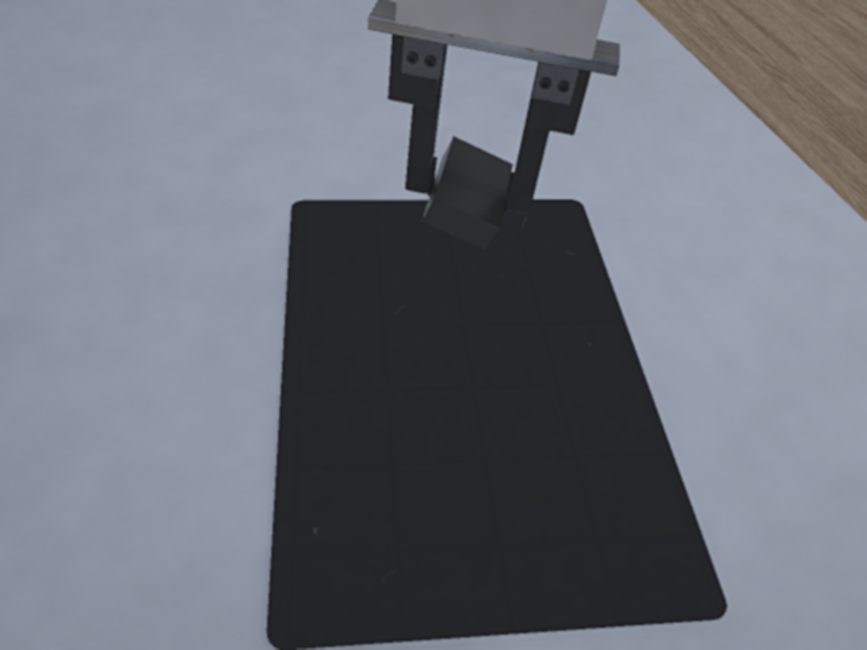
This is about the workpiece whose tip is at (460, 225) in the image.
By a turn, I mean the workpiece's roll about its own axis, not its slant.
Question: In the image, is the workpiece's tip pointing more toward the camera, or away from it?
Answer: toward
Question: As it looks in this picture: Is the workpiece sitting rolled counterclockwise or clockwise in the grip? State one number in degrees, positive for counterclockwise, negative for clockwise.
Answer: -17
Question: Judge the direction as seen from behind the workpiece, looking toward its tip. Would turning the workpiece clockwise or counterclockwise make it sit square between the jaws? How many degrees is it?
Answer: clockwise, 17°
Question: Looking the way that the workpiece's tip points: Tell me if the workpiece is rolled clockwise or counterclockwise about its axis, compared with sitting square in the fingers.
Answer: counterclockwise
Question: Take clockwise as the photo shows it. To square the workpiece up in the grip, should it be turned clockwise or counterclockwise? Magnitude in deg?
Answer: counterclockwise, 17°
